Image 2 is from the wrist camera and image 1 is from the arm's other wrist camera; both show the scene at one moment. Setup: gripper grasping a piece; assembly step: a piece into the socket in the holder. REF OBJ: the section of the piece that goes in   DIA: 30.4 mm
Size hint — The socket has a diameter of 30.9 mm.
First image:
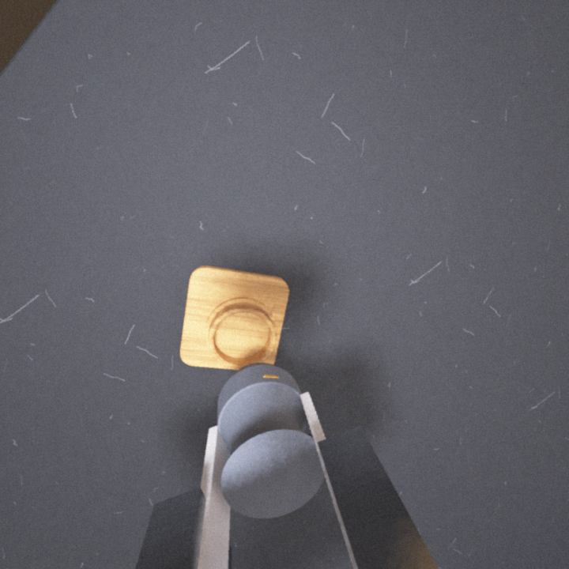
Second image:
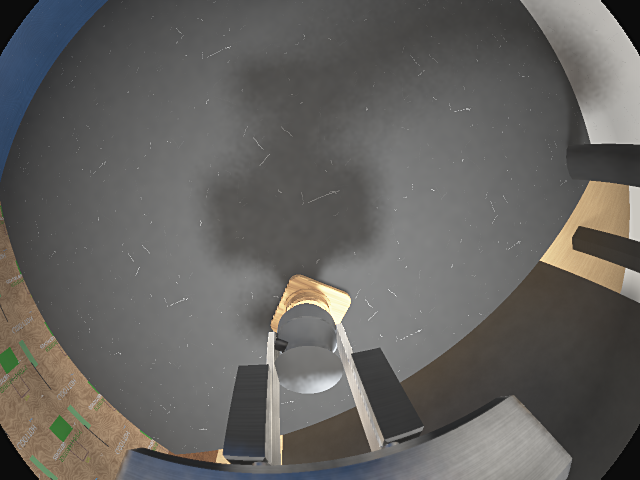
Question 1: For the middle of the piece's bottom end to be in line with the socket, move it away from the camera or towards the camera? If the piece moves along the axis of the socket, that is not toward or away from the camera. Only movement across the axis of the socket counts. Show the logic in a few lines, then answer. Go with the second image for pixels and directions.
The second image: tip at (306, 322), socket at (308, 317)
The first image: tip at (257, 390), socket at (242, 340)
Let g be the gap along the axis, d the offset away from the second image's camera, and s the offset to the right in the second image
s ≈ -1.2 mm
In the second image it looks 2.9 mm out along the axis: 0.52 g + 0.85 d + 0.01 s = 2.9
In the first image it looks 24.0 mm out along the axis: 0.43 g - 0.89 d + 0.15 s = 24.0
Solving: g = 27.9 mm, d = -13.7 mm
So: Away
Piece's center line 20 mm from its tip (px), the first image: (263, 418)
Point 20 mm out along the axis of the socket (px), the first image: (245, 358)
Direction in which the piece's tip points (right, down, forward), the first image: [-0.21, -0.25, 0.95]
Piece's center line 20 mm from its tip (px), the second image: (307, 339)
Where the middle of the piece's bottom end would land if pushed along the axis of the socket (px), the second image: (305, 302)
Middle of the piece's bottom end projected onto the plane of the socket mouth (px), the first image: (251, 360)
